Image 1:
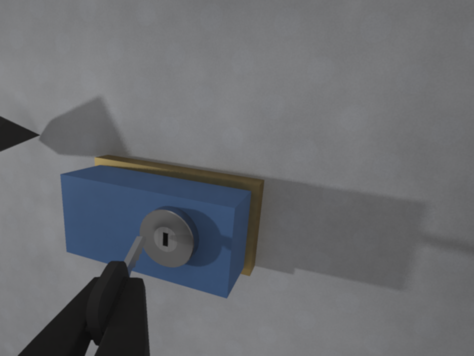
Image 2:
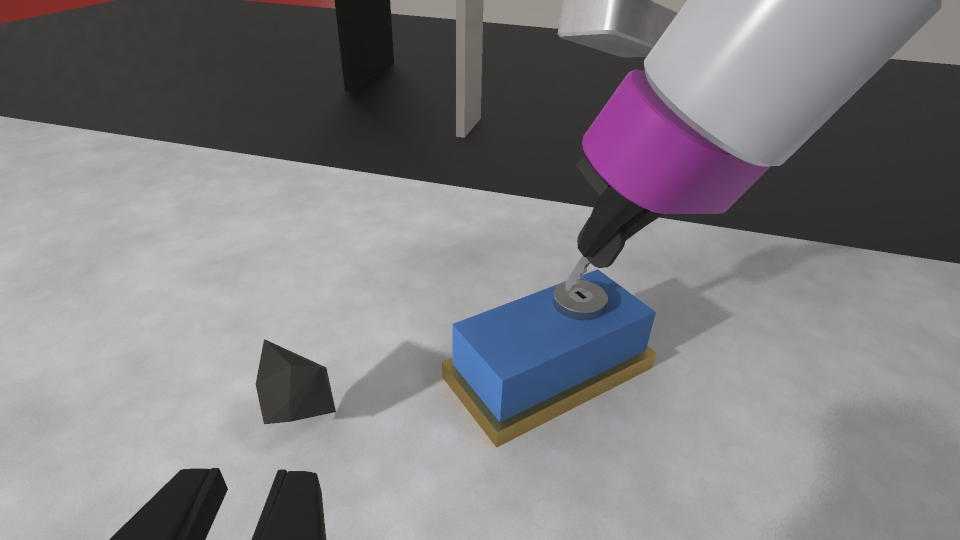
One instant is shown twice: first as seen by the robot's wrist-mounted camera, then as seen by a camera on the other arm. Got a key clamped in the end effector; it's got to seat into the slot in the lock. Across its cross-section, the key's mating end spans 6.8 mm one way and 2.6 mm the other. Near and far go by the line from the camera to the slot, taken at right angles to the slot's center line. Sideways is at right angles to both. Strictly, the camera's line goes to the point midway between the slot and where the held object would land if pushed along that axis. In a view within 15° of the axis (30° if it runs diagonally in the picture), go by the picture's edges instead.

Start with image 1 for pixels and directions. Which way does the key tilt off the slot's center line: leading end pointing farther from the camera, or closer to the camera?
farther
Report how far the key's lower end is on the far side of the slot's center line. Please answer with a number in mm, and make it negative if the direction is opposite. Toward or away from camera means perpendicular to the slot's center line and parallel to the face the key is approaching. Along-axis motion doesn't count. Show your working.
Image 1: leading end at (143, 237), slot at (165, 239)
Image 2: leading end at (568, 290), slot at (580, 295)
Let g be the gap along the axis, d the offset away from image 1's camera, and s the offset downward in image 1
s ≈ -6.8 mm
In image 1 it looks 7.4 mm out along the axis: 0.65 g + 0.76 d + 0.03 s = 7.4
In image 2 it looks 1.3 mm out along the axis: 0.81 g - 0.59 d - 0.01 s = 1.3
Solving: g = 5.4 mm, d = 5.4 mm
=> 5.4
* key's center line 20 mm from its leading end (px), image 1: (127, 270)
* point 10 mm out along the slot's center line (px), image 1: (153, 249)
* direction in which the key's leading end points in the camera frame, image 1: [0.02, -0.46, 0.89]
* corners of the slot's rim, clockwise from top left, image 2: (574, 292), (578, 290), (587, 297), (582, 299)
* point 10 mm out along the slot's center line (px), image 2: (583, 280)
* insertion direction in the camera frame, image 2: [-0.03, 0.82, 0.57]
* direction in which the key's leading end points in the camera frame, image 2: [-0.39, 0.74, 0.54]
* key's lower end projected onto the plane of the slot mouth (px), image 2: (567, 298)
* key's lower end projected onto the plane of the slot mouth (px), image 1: (149, 233)
